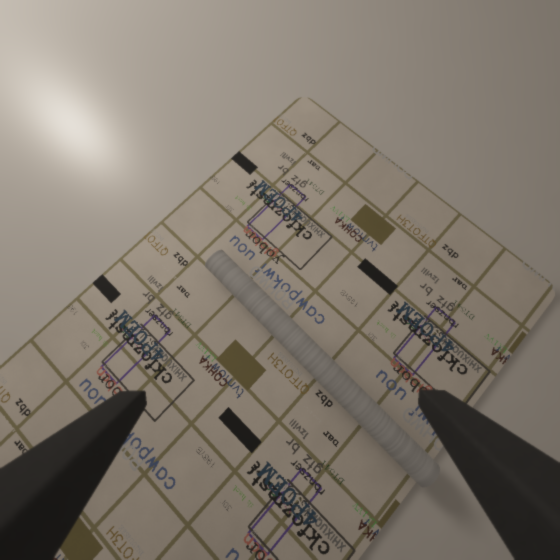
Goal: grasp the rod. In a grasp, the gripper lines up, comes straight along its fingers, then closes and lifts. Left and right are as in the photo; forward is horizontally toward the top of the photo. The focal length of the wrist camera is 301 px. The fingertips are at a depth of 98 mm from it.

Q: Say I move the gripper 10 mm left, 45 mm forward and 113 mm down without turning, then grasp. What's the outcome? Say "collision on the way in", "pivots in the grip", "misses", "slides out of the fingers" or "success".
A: slides out of the fingers
